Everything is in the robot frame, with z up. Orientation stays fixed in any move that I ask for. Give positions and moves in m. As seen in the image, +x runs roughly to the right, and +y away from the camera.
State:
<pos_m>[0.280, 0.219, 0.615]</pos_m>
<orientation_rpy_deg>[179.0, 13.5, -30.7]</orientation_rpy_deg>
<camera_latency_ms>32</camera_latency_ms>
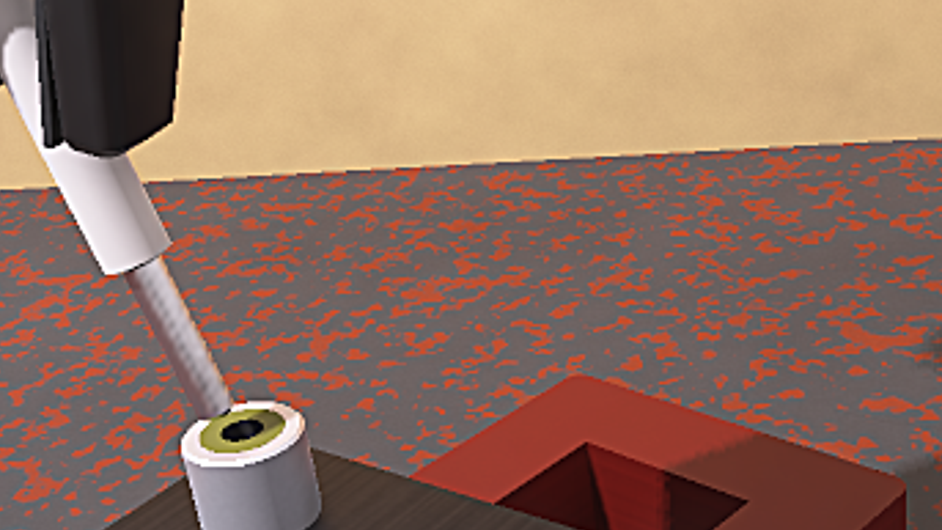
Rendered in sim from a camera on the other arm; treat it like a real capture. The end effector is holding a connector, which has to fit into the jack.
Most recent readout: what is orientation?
[179.0, 13.5, -30.7]
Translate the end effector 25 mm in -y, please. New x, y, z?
[0.280, 0.194, 0.615]
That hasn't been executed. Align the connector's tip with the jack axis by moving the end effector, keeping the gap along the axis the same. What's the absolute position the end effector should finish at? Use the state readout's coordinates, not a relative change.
[0.282, 0.220, 0.615]
